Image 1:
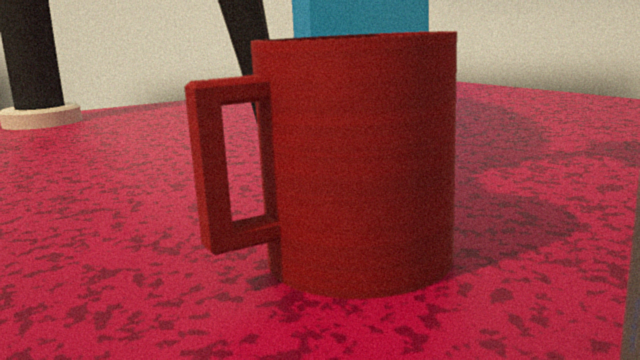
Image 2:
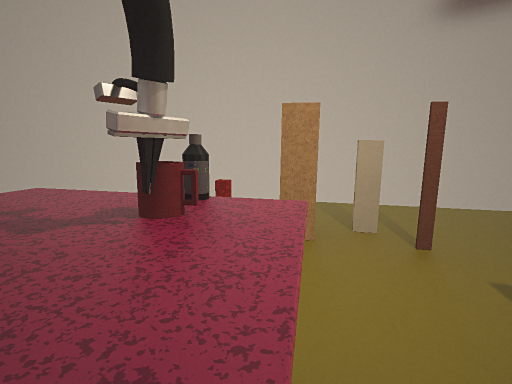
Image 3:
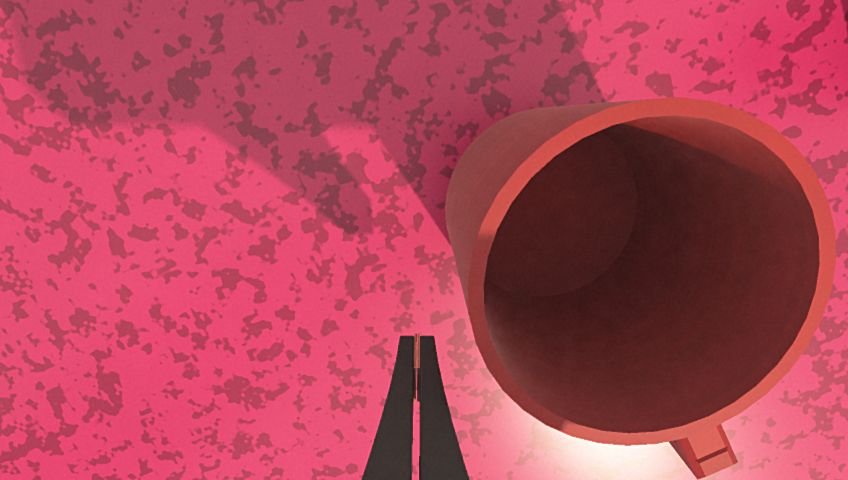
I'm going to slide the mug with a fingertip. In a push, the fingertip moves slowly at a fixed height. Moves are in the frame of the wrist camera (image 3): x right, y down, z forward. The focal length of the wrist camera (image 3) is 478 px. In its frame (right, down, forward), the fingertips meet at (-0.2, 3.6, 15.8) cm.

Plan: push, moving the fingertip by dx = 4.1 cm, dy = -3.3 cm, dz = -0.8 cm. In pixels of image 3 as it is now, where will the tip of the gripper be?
(546, 248)

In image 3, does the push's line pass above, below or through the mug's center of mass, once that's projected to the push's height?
Above it

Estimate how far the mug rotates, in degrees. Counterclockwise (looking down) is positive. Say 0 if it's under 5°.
-10
